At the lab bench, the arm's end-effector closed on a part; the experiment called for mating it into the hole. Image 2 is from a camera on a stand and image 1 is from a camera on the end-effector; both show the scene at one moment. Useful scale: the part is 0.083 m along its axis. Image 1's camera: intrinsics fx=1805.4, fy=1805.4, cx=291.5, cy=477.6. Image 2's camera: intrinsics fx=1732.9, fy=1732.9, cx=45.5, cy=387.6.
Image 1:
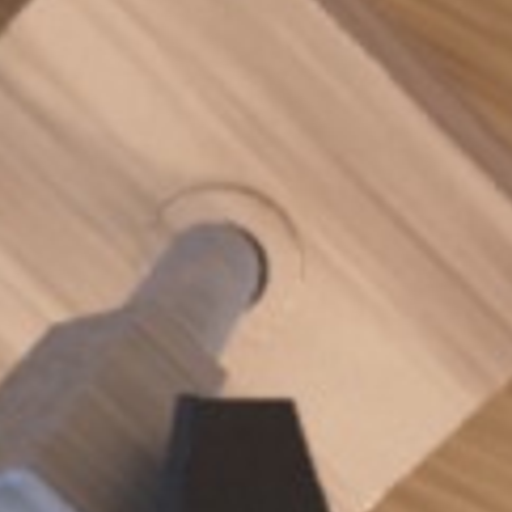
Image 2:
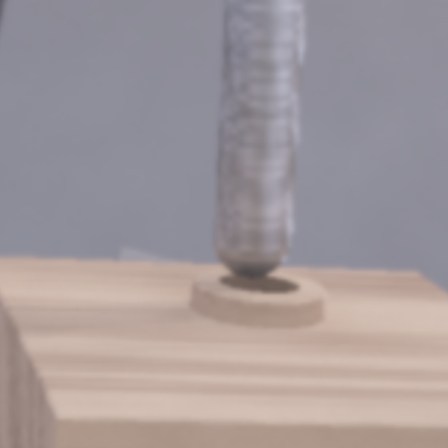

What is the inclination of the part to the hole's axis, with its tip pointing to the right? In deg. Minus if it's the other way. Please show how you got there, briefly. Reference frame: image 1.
Tip at (218, 258)
50 mm back along its center line: (116, 416)
If it were straight, that would be at (156, 431)
The difference has a component of 43.4 px to the left
At about 13.76 px/mm, that's 43.4 / 13.76 = 3.2 mm
Its back end leans asin(3.2 / 50) = 4° that way, so its tip points to the right
=> +4
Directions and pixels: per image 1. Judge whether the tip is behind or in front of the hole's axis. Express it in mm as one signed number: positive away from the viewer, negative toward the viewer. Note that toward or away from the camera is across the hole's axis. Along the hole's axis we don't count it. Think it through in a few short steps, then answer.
Image 1: tip at (218, 258), hole at (219, 270)
Image 2: tip at (250, 276), hole at (259, 283)
Let g be the gap along the axis, d the offset away from image 1's camera, and s the offset to the right in image 1
s ≈ -0.5 mm
In image 1 it looks -1.1 mm out along the axis: 0.27 g + 0.96 d = -1.1
In image 2 it looks 0.7 mm out along the axis: 0.98 g - 0.17 d + 0.15 s = 0.7
Solving: g = 0.6 mm, d = -1.3 mm
=> -1.3
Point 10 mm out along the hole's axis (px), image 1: (210, 297)
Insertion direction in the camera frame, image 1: [0.05, -0.37, 0.93]
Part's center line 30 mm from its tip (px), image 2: (264, 25)
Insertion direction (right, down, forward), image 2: [-0.07, 0.95, 0.29]
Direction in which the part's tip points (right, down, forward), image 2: [-0.02, 0.95, 0.32]
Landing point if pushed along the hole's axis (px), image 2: (249, 281)
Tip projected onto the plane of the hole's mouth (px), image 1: (219, 257)
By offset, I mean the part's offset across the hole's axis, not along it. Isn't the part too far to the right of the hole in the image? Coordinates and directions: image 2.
No
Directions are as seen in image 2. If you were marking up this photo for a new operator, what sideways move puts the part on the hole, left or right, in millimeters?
Right, 1.2 mm
